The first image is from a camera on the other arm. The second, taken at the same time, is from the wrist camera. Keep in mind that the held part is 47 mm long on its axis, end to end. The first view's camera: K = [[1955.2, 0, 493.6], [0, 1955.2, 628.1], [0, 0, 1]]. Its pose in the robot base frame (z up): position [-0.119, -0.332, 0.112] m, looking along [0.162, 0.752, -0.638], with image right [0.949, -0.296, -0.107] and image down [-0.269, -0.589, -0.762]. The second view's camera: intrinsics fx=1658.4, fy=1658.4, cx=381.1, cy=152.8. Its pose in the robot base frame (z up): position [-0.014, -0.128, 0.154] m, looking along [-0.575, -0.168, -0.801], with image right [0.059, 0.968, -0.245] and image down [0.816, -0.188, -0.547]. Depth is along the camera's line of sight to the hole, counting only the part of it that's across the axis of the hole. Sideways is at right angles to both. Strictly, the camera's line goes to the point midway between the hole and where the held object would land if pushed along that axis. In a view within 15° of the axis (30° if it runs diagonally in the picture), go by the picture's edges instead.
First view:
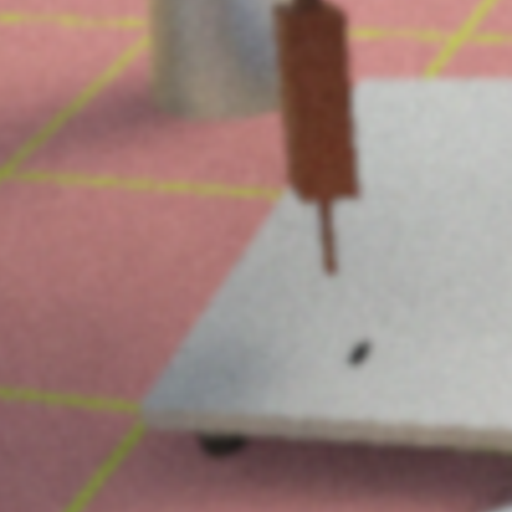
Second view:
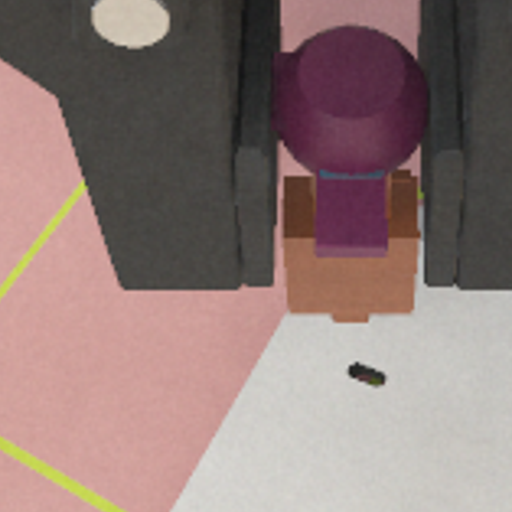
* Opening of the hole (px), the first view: (359, 353)
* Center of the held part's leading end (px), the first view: (330, 271)
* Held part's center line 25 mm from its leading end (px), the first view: (308, 7)
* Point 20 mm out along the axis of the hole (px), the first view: (328, 173)
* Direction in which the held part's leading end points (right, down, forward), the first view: [0.05, 0.92, 0.40]
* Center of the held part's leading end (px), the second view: (350, 318)
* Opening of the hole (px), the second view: (366, 374)
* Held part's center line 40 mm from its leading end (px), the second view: (351, 120)
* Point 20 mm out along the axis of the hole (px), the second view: (311, 278)
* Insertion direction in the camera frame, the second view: [0.25, 0.55, 0.80]
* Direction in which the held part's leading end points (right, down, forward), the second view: [-0.02, 0.46, 0.89]
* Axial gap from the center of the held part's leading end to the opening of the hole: 9.4 mm
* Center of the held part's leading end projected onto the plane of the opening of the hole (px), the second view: (374, 361)
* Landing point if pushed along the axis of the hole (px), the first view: (345, 352)
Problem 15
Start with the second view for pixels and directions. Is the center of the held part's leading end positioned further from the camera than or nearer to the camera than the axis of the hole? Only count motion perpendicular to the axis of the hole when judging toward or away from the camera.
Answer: Further
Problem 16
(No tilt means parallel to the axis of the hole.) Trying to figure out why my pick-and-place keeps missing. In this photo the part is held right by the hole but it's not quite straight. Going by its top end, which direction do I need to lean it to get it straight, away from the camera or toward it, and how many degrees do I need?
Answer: Away from the camera, 13°
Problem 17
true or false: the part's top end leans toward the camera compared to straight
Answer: true
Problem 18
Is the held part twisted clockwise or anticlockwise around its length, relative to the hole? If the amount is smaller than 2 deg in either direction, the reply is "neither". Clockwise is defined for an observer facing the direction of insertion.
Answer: Anticlockwise
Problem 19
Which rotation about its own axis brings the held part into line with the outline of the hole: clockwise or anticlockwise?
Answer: Clockwise
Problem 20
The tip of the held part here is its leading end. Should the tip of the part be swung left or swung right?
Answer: It should be swung right.
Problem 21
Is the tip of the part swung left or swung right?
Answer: It's swung left.
